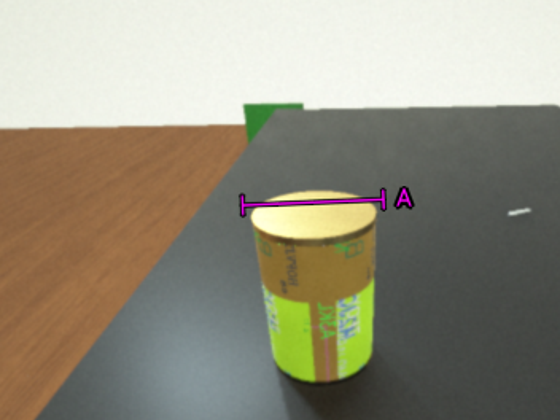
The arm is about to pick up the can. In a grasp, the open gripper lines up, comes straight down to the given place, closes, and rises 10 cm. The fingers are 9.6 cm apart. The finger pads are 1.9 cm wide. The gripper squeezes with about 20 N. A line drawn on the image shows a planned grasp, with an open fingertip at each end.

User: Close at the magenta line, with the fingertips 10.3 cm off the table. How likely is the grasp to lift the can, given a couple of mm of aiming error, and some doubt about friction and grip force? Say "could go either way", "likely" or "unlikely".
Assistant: unlikely
